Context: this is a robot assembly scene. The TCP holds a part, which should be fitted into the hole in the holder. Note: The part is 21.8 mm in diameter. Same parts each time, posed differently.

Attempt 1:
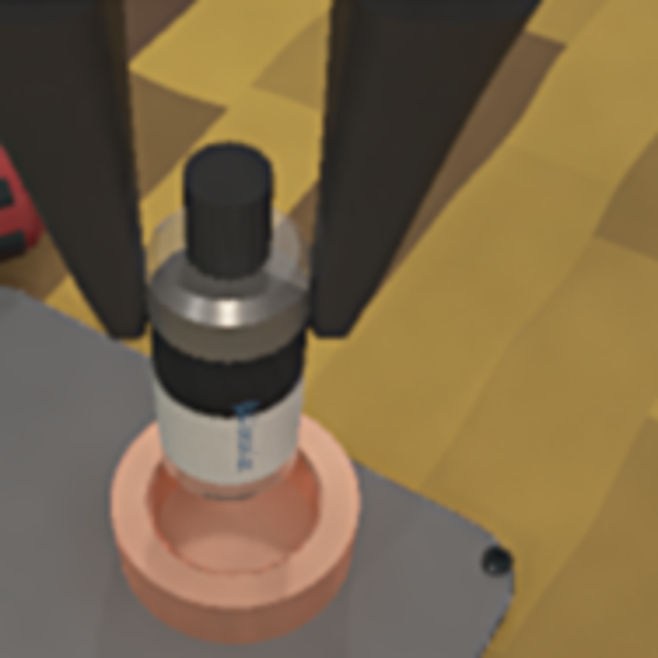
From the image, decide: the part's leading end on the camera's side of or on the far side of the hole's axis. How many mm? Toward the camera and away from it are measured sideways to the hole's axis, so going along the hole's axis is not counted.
Far side, 5 mm

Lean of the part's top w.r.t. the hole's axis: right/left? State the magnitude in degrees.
Right, 1°
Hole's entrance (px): (234, 496)

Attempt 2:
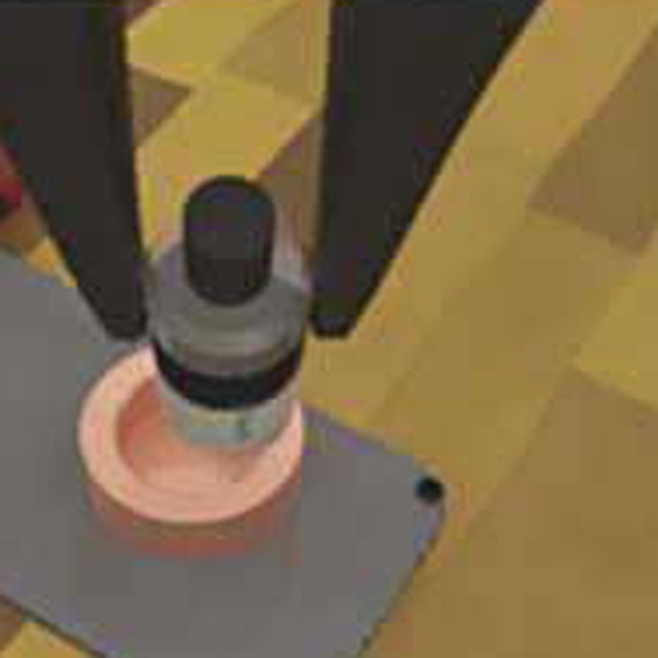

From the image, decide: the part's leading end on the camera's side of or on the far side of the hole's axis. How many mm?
Camera's side, 8 mm
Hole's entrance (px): (191, 427)

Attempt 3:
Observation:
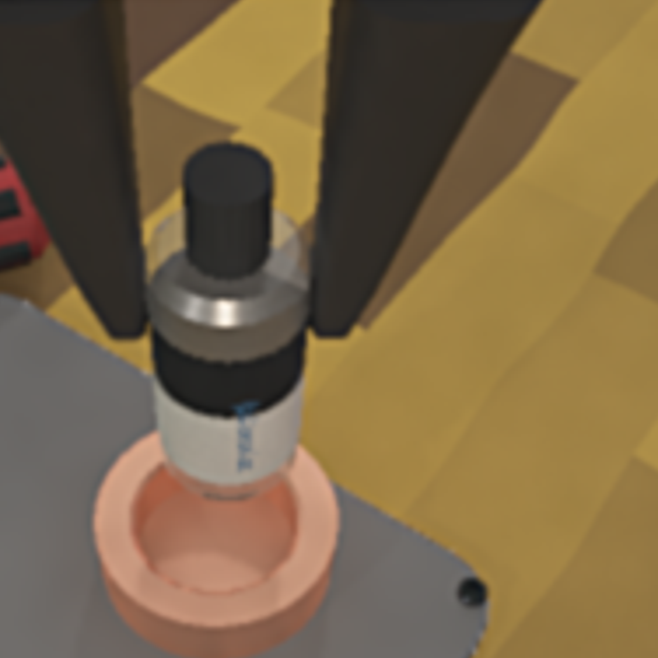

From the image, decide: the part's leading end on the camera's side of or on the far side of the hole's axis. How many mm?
Far side, 6 mm

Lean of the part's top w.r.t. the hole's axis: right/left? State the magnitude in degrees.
0°
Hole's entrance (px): (216, 516)

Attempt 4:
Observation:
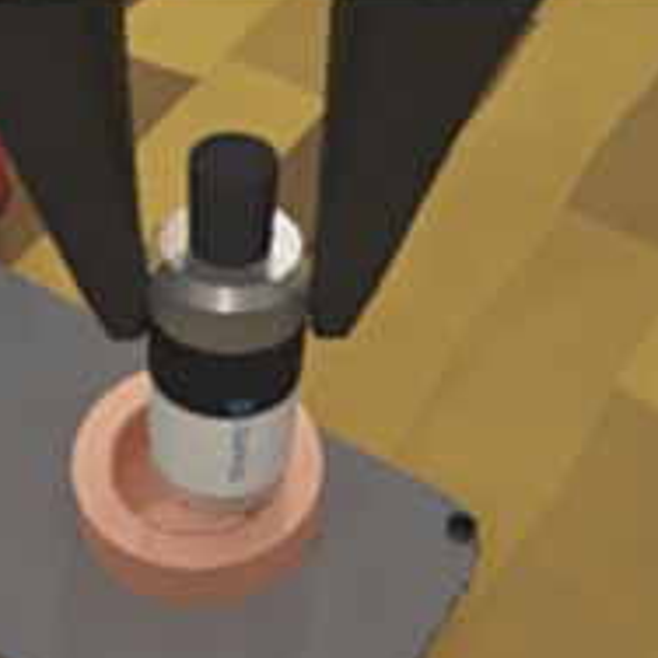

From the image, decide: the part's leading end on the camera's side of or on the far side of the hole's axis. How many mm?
Camera's side, 3 mm

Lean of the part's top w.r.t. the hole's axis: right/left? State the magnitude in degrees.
Right, 2°
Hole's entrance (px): (197, 459)

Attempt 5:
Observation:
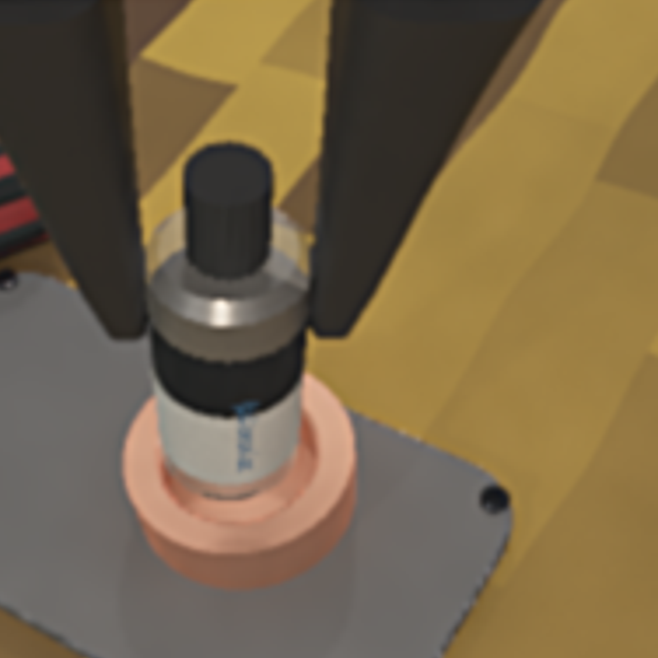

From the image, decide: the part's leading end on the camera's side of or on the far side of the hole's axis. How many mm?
Camera's side, 8 mm

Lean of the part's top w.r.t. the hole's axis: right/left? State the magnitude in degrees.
Right, 7°
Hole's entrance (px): (237, 451)

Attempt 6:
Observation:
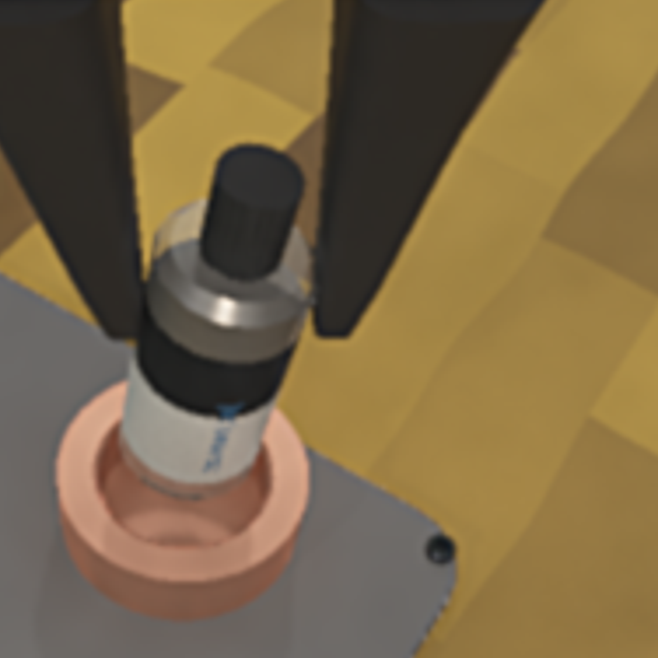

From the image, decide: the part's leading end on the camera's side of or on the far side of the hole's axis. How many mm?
Far side, 3 mm

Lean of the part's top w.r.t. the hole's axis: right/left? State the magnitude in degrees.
Right, 6°
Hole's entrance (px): (184, 470)

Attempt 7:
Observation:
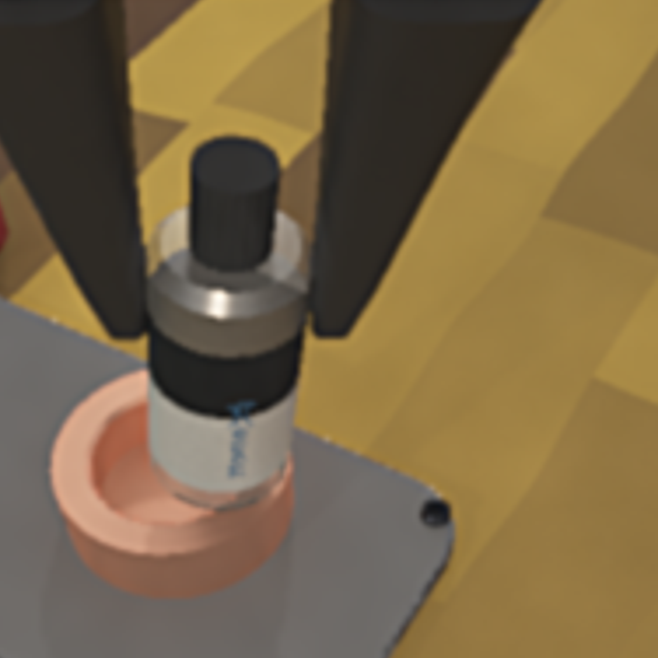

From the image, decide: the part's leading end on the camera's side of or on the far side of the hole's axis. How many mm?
Camera's side, 7 mm

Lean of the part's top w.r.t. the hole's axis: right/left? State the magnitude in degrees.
Right, 7°
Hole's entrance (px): (170, 454)
